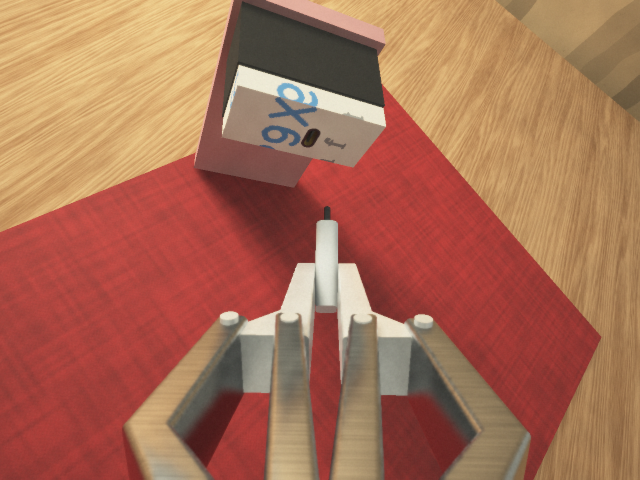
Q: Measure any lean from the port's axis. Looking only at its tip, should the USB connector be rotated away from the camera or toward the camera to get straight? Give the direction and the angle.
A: Away from the camera, 4.7°
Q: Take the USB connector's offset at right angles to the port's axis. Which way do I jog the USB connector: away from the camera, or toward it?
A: toward
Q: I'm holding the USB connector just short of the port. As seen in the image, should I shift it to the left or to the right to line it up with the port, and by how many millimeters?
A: To the left, 5.1 mm
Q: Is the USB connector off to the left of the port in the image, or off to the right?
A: It's off to the right.
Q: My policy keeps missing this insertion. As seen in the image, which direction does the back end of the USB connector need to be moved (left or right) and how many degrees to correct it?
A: Right, 3.4 degrees
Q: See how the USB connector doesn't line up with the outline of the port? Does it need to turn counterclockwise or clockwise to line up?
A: clockwise
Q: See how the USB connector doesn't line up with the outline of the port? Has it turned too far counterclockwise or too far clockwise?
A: counterclockwise
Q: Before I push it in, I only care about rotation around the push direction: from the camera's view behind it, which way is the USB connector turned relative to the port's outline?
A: Counterclockwise
